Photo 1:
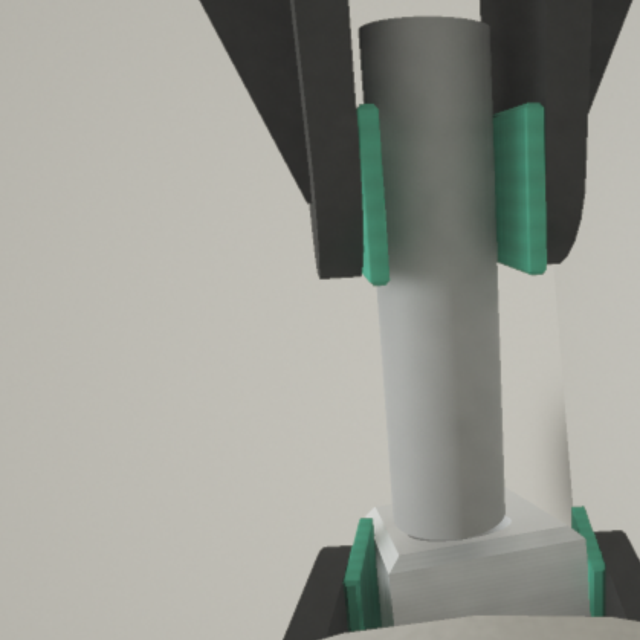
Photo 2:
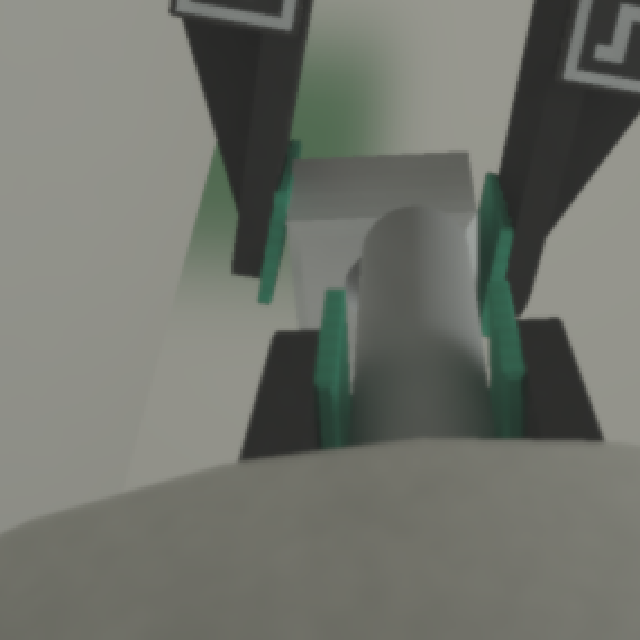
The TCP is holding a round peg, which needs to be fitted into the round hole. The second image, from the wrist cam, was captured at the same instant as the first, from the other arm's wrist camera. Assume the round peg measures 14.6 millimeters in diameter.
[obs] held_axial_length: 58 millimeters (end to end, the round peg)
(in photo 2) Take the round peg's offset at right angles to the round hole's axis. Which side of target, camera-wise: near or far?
Near.
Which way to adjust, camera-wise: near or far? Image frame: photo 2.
Far.
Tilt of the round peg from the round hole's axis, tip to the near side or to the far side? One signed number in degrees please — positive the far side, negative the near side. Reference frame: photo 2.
13
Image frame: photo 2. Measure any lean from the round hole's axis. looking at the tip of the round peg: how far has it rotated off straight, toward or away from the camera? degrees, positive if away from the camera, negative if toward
+13°
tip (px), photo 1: (449,513)
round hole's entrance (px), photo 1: (459,526)
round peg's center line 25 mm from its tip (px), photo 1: (439,324)
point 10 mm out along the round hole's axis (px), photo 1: (451,457)
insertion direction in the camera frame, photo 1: [0.10, 0.99, 0.02]
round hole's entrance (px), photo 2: (397,287)
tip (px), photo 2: (415,255)
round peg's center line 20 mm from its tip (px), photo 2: (418,334)
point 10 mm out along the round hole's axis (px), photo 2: (398,338)
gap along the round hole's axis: 4.1 mm
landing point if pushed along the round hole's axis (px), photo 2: (414,235)
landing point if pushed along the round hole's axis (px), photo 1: (452,544)
